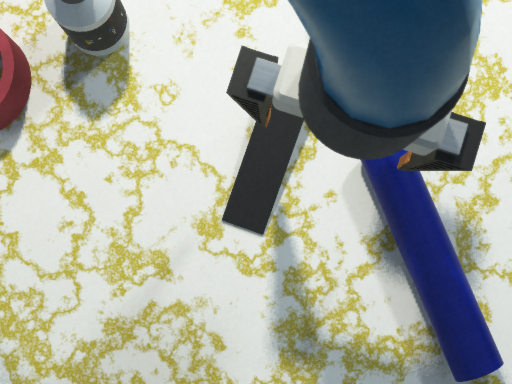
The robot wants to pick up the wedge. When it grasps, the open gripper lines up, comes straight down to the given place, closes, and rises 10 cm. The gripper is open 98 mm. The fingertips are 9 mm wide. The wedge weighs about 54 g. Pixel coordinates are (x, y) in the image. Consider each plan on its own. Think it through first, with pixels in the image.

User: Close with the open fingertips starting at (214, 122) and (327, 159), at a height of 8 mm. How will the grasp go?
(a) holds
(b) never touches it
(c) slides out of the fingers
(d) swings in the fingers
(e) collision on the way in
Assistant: Way in: clear.
The fingers overlap it by 10 mm from their tips.
Width at the pads: 35 mm
Once gripped, the pads press on it head-on.
Weight: about 54 g
Center of mass: (272, 141), 0 mm horizontally from the middle of where it's gripped
The pads can hold that.
Answer: a

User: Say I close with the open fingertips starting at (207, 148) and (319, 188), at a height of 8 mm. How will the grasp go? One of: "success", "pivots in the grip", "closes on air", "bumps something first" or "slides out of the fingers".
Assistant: Way in: clear.
The fingers overlap it by 6 mm from their tips.
Width at the pads: 35 mm
Once gripped, the pads press on it head-on.
Weight: about 54 g
Center of mass: (272, 141), 23 mm horizontally from the middle of where it's gripped
The pads can hold that.
Answer: success
